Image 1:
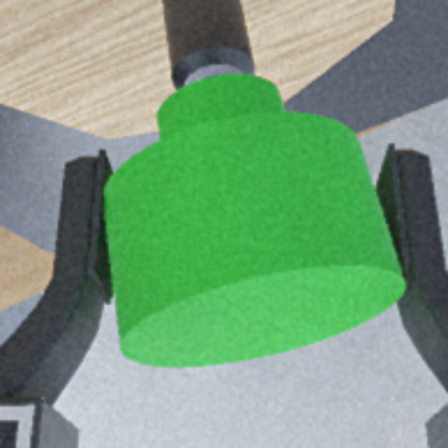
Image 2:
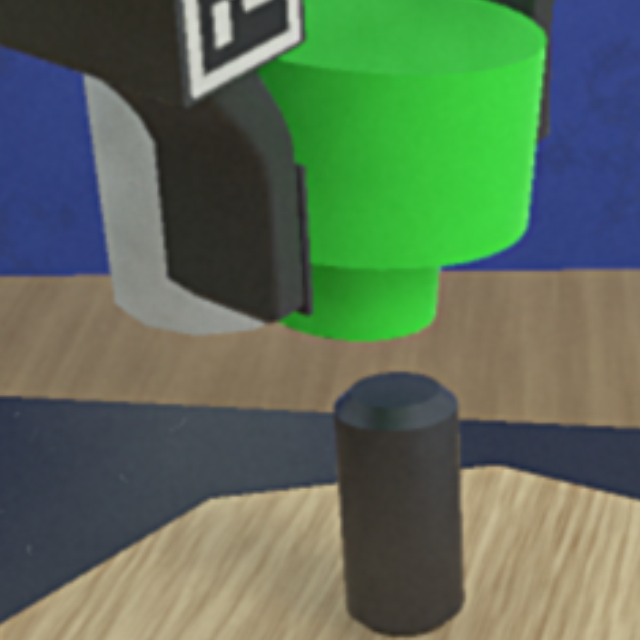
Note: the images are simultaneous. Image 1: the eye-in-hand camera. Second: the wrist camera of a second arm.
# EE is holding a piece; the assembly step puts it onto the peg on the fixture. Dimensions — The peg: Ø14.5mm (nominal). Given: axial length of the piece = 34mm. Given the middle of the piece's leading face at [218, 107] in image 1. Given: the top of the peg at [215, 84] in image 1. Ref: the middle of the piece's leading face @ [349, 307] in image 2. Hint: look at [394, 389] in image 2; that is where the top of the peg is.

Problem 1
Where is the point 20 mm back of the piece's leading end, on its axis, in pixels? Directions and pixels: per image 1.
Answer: [244, 227]
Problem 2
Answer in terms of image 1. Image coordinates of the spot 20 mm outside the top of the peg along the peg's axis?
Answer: [232, 186]
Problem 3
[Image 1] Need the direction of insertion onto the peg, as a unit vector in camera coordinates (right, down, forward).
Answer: [-0.15, -0.74, 0.66]
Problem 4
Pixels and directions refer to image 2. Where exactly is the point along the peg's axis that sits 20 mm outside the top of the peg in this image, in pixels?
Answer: [386, 225]
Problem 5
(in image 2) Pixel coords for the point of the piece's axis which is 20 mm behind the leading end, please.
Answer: [359, 141]
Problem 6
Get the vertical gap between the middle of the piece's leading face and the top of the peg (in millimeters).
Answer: 9.0
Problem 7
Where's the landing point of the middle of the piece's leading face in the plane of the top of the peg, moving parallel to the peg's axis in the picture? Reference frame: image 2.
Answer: [353, 379]
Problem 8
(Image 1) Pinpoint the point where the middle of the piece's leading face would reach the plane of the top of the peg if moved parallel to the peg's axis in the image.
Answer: [211, 62]
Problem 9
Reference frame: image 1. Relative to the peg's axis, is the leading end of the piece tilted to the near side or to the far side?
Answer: Near side
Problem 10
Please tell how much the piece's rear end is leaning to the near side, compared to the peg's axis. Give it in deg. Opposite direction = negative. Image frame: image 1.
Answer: -6
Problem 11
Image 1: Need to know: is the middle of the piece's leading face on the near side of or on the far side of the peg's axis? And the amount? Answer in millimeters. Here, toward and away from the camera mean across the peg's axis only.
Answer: 5.8 mm to the near side
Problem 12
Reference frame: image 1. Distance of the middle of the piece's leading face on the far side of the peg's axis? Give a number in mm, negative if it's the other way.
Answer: -5.8
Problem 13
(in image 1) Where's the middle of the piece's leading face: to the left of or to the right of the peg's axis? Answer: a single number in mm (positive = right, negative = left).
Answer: 0.0
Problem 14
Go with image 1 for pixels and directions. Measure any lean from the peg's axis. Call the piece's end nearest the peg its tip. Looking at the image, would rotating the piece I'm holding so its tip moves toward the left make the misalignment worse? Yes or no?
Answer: Yes
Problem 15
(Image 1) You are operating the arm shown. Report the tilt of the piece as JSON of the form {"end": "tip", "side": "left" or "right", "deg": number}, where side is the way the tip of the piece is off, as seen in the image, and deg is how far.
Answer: {"end": "tip", "side": "left", "deg": 2}
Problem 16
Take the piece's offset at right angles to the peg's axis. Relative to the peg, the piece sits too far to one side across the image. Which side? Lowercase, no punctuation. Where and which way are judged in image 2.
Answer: left
